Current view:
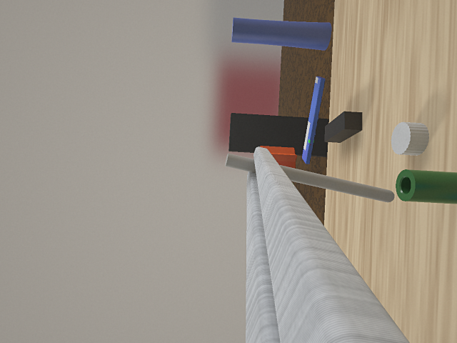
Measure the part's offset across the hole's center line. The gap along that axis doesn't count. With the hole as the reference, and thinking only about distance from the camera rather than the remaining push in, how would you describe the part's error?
Closer to the camera than the target
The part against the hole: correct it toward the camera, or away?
away
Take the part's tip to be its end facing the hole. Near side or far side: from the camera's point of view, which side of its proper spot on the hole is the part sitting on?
Near side
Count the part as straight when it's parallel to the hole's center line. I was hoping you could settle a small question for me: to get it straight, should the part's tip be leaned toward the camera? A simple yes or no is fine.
Yes
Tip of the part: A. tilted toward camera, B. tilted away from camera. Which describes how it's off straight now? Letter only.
B
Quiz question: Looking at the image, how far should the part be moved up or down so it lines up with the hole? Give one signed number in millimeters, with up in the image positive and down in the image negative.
+5.2 mm
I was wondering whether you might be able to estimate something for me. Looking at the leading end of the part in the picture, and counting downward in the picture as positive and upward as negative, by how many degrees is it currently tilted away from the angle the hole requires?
+9.1°
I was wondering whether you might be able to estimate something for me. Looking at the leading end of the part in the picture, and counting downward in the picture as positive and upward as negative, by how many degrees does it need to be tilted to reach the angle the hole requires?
-9.1°
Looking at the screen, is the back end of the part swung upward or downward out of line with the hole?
upward
